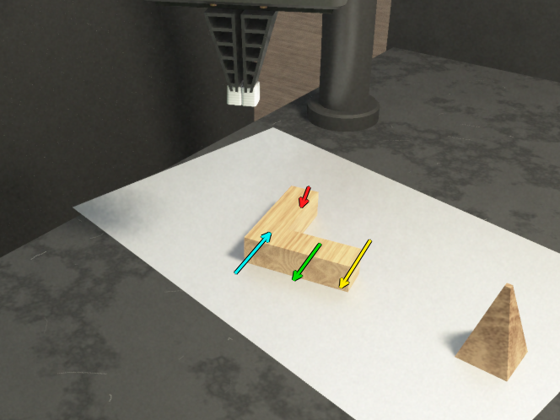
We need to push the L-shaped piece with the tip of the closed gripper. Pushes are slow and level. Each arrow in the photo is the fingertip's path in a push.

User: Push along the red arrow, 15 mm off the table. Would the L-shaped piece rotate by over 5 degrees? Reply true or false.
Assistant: false
